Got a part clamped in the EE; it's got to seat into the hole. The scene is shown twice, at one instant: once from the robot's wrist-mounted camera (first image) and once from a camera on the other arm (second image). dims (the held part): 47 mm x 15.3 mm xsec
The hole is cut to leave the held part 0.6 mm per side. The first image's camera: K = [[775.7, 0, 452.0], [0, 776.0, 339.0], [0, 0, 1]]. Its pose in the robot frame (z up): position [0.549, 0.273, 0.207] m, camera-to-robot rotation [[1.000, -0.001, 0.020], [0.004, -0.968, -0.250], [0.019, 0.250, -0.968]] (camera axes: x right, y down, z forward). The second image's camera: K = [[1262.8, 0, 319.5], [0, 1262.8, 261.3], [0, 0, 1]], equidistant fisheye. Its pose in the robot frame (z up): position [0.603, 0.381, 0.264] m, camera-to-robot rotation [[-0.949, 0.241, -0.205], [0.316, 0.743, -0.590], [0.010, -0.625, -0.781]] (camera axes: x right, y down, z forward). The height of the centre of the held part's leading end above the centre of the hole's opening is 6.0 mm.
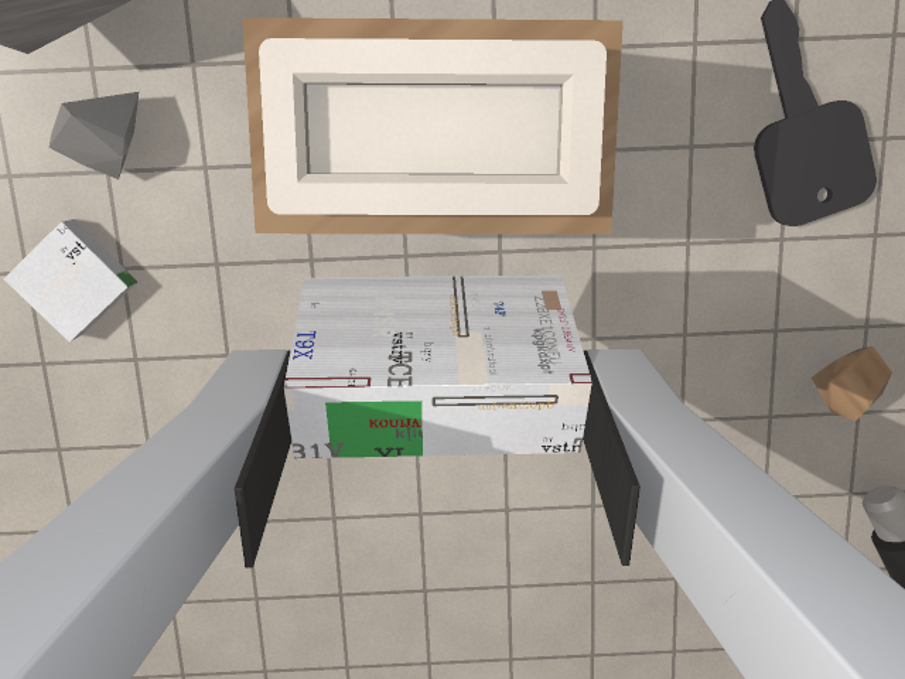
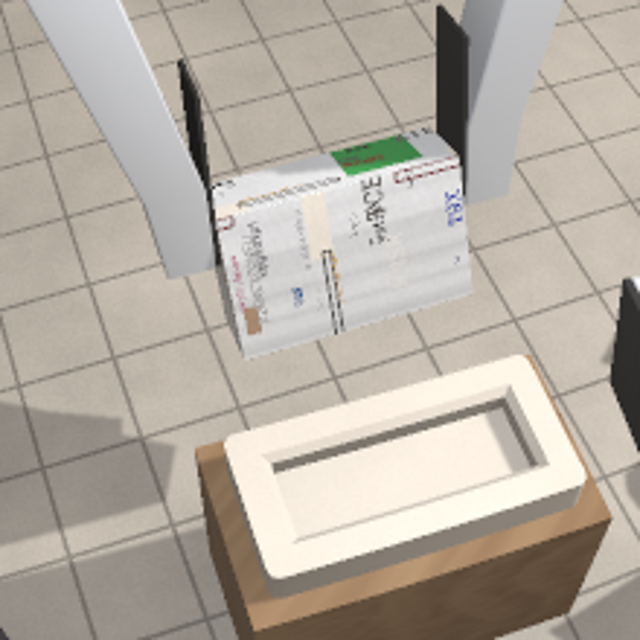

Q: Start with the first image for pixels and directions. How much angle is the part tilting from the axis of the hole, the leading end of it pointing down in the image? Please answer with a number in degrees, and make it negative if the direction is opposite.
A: -23

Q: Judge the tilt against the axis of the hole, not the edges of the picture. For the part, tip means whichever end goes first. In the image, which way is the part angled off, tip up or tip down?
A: Tip up

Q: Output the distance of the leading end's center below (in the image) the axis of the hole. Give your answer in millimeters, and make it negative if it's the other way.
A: 33

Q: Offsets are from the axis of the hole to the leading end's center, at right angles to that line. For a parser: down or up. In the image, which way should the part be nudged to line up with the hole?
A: up

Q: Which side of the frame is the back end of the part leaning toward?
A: Right

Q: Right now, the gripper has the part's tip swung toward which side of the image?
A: Left
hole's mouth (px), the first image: [433, 129]
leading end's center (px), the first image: [433, 310]
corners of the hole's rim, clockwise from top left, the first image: [301, 82], [564, 83], [561, 175], [305, 174]
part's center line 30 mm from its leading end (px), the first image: [439, 420]
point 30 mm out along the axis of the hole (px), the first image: [432, 127]
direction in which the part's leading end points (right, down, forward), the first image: [-0.05, -0.61, 0.79]
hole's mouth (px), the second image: [405, 461]
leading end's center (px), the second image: [348, 308]
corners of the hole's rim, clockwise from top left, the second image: [270, 459], [505, 392], [539, 461], [297, 534]
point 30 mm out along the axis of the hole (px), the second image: [417, 373]
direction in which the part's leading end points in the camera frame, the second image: [0.14, 0.86, 0.49]
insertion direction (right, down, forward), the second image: [-0.01, 0.62, 0.78]
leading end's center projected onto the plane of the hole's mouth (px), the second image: [348, 325]
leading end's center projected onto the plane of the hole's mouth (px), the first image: [434, 303]
